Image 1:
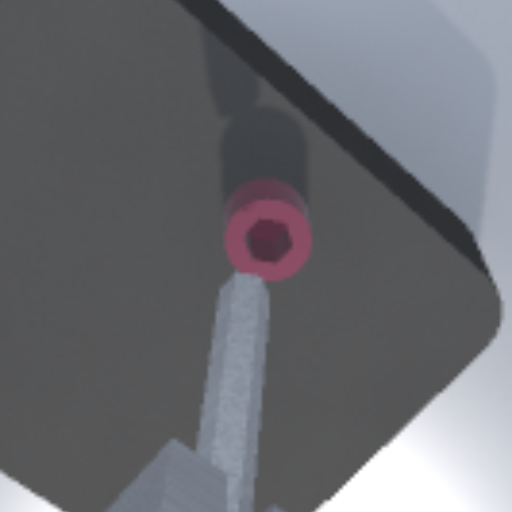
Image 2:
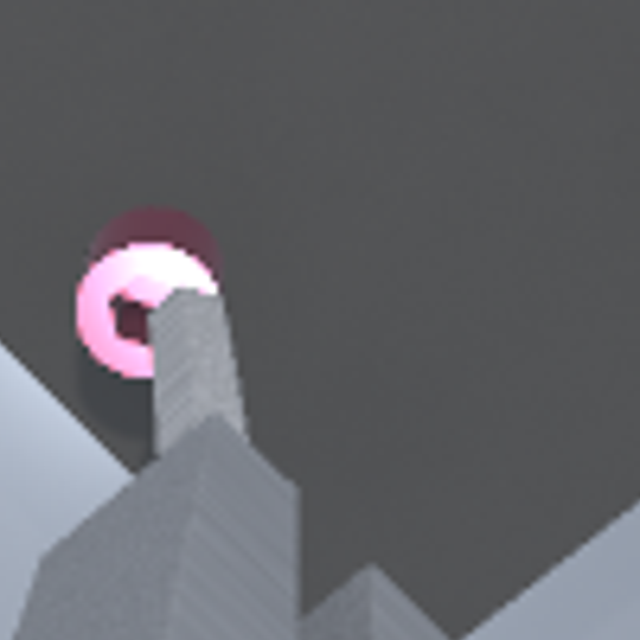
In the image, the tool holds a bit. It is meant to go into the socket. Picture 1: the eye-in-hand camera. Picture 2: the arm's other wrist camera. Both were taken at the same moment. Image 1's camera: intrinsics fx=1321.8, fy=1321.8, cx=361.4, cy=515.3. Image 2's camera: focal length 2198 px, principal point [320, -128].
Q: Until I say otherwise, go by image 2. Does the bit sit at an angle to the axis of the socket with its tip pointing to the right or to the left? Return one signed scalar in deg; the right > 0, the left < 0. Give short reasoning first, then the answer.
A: Tip at [189, 322]
10 mm back along its center line: [194, 368]
If it were straight, that would be at [182, 379]
The difference has a component of 10.8 px to the right
At about 13.0 px/mm, that's 10.8 / 13.0 = 0.8 mm
Its tail end leans asin(0.8 / 10) = 5° that way, so its tip points to the left
So: -5

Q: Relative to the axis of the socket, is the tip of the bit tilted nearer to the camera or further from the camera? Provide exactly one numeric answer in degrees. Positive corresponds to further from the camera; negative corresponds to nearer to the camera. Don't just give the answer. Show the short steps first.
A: Tip at [189, 322]
10 mm back along its center line: [194, 368]
If it were straight, that would be at [182, 379]
The difference has a component of 12.0 px nearer to the camera
At about 11.92 px/mm, that's 12.0 / 11.92 = 1.0 mm
Its tail end leans asin(1.0 / 10) = 6° that way, so its tip points further from the camera
So: 6

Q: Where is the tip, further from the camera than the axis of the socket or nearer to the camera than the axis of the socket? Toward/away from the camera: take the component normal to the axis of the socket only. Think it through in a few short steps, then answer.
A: Image 2: tip at [189, 322], socket at [148, 312]
Image 1: tip at [245, 291], socket at [268, 241]
Let g be the gap along the axis, d the offset away from image 2's camera, and s the offset to the right in image 2
s ≈ 3.5 mm
In image 2 it looks 0.3 mm out along the axis: 0.43 g + 0.9 d - 0.02 s = 0.3
In image 1 it looks 6.5 mm out along the axis: 0.38 g - 0.92 d - 0.1 s = 6.5
Solving: g = 8.8 mm, d = -3.8 mm
So: nearer
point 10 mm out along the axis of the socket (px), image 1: [271, 269]
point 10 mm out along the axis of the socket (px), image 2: [139, 365]
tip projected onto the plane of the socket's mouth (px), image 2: [194, 276]
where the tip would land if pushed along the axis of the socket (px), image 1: [243, 266]

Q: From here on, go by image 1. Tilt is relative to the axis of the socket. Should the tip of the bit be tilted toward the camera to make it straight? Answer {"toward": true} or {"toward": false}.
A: {"toward": false}

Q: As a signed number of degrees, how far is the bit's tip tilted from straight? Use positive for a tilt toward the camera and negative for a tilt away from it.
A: +5°

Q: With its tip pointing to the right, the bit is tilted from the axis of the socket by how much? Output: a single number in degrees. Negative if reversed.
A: 5

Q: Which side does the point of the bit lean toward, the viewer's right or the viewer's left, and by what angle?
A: The viewer's right, 5°
